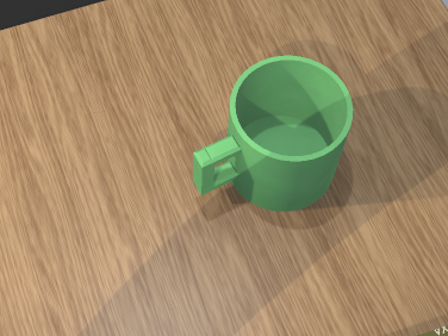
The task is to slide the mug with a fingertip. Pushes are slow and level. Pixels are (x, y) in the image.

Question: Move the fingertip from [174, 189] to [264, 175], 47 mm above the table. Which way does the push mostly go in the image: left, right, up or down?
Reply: right

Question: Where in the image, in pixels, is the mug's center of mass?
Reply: [276, 143]

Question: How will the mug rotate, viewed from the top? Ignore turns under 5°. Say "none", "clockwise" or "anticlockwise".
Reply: anticlockwise
